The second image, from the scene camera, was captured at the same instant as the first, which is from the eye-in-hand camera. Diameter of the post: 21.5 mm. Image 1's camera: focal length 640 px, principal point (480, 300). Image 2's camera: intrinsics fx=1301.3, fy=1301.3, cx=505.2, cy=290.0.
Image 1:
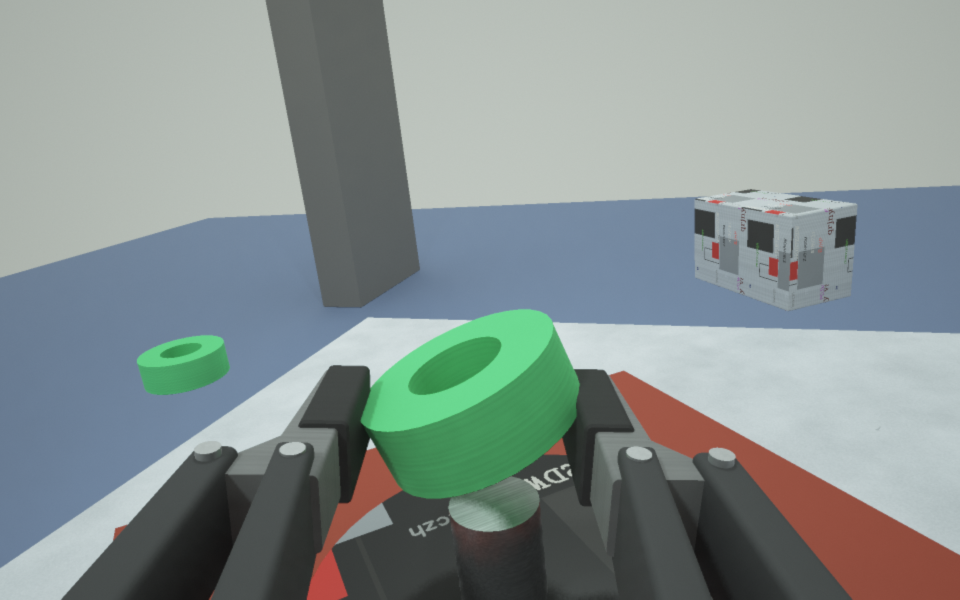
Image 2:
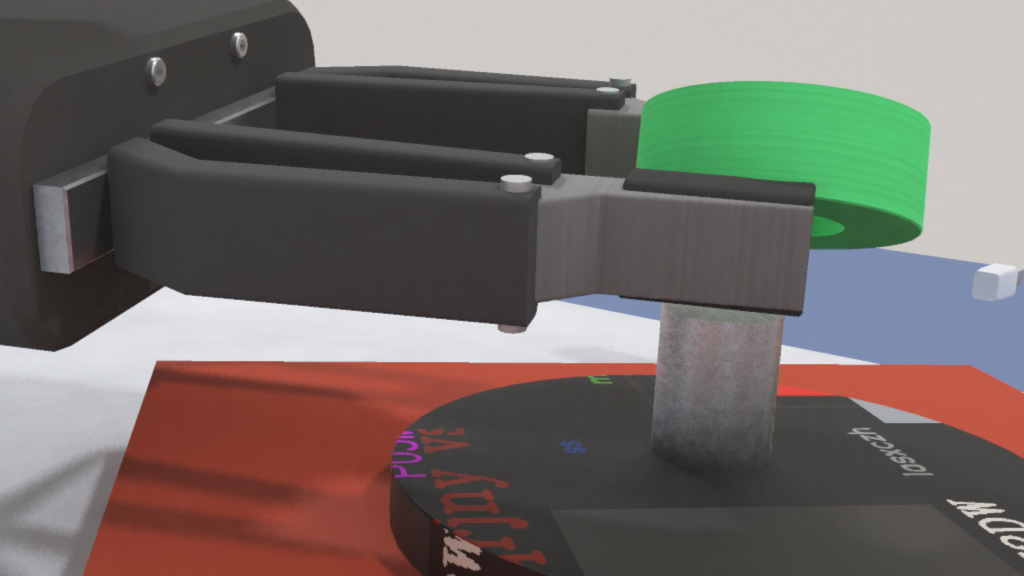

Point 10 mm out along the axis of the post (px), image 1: (489, 464)
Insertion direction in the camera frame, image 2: [-0.05, 0.98, 0.21]
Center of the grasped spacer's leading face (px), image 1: (486, 426)
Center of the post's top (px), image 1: (493, 501)

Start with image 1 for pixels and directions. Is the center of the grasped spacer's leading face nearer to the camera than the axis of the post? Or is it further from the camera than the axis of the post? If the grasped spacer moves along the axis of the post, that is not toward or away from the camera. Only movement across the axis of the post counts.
Further

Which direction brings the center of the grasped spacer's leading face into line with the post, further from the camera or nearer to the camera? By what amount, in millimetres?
Nearer, 7.3 mm
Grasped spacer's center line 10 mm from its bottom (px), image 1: (468, 392)
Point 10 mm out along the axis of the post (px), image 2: (727, 252)
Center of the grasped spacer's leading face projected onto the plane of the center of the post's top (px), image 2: (764, 313)
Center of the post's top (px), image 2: (722, 308)
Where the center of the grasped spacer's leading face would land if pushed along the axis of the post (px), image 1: (493, 483)
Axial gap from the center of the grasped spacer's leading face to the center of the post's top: 15.9 mm
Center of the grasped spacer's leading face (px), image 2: (773, 223)

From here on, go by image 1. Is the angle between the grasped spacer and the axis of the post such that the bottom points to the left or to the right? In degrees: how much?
Right, 19 deg

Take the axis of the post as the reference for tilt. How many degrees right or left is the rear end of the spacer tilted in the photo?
19° left.
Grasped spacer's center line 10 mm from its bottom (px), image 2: (778, 167)
